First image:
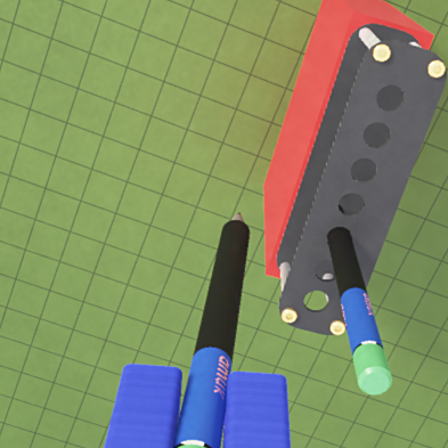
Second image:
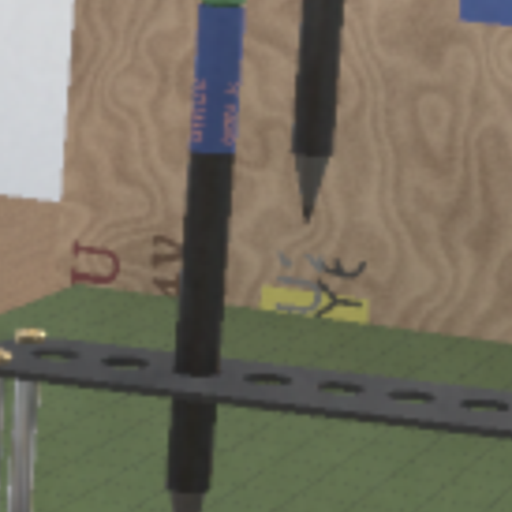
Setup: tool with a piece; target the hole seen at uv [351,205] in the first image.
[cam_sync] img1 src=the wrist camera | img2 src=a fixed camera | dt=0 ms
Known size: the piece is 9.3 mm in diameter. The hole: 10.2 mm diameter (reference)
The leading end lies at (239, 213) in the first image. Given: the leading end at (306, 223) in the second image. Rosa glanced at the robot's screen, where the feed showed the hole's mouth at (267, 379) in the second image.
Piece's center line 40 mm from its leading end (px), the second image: (320, 38)
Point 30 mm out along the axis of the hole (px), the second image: (278, 231)
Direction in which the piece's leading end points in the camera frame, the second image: [-0.08, 1.00, 0.02]
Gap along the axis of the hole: 2.45 cm
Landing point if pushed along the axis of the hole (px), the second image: (298, 335)
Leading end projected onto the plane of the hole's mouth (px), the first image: (240, 186)
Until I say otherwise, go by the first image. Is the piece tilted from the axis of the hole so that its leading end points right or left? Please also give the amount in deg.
Right, 3°
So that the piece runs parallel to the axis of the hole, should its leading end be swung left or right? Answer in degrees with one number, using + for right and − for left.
-3
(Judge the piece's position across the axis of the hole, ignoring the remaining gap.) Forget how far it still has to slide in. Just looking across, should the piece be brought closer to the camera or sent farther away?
farther away
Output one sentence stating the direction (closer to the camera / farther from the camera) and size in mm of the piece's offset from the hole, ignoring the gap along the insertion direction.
The piece is 13.8 mm closer to the camera.
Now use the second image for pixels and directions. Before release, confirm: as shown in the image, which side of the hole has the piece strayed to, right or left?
Right
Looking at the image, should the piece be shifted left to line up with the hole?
Yes
